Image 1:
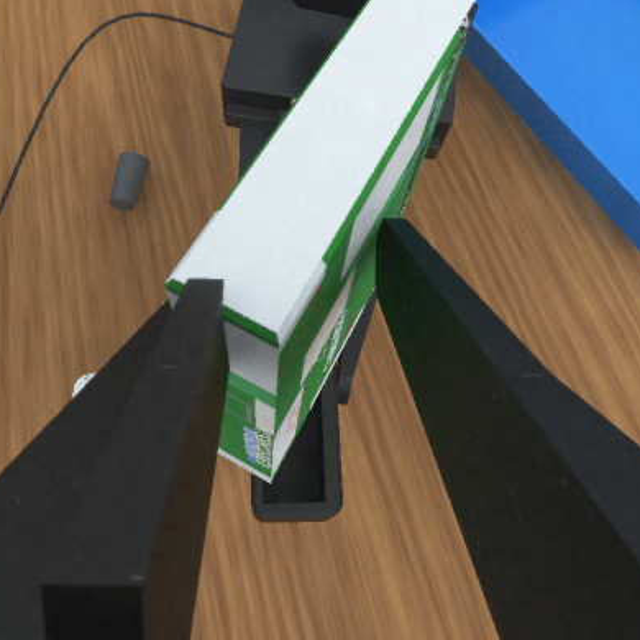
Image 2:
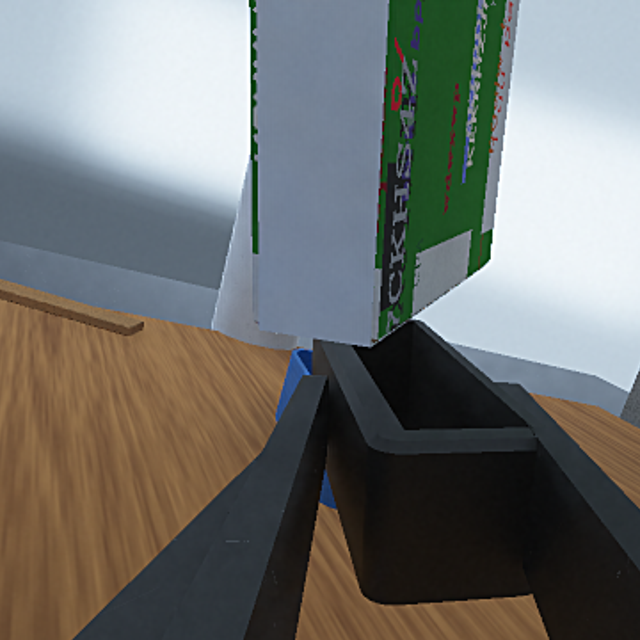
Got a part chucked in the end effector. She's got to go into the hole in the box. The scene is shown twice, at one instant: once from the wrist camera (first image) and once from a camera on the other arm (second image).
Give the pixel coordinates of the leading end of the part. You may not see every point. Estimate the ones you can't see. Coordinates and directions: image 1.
(304, 358)
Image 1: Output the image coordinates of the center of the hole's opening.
(291, 379)
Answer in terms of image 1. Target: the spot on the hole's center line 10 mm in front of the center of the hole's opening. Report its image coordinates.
(292, 371)
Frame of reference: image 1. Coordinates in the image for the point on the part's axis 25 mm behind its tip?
(309, 331)
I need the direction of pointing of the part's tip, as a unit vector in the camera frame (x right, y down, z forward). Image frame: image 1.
[-0.04, 0.48, 0.88]
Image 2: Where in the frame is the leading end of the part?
(399, 290)
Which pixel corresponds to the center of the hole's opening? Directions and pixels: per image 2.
(410, 360)
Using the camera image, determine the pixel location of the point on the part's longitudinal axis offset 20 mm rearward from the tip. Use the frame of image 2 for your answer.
(407, 180)
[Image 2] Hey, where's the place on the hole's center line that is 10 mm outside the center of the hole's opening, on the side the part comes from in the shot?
(413, 312)
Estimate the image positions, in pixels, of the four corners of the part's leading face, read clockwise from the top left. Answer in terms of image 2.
(260, 329), (415, 258), (484, 266), (371, 346)
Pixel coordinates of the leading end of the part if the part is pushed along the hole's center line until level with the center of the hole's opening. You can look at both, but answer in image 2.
(395, 364)
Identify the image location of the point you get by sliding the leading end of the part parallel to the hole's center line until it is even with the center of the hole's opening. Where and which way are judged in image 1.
(302, 370)
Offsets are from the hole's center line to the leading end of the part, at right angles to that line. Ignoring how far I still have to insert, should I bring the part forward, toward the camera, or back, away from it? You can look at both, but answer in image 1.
I should bring it forward.
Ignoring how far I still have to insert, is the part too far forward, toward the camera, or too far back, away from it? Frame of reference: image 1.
It's too far back.
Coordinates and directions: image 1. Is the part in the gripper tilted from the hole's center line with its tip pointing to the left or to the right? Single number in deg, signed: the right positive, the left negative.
1
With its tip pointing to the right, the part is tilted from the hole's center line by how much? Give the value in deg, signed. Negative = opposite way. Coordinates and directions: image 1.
1
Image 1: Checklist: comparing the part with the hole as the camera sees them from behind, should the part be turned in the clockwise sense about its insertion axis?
No
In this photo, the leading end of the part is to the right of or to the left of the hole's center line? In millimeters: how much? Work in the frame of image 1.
3.0 mm right
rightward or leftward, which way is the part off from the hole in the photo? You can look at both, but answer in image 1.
rightward
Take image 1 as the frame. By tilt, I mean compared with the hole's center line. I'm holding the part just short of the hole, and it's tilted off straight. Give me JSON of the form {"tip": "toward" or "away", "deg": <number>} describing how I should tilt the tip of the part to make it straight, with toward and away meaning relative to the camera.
{"tip": "away", "deg": 3}
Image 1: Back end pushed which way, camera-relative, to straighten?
Toward the camera.
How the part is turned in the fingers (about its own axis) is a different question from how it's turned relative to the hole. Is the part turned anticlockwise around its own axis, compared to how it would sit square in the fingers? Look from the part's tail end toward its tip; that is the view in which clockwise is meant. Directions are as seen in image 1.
No
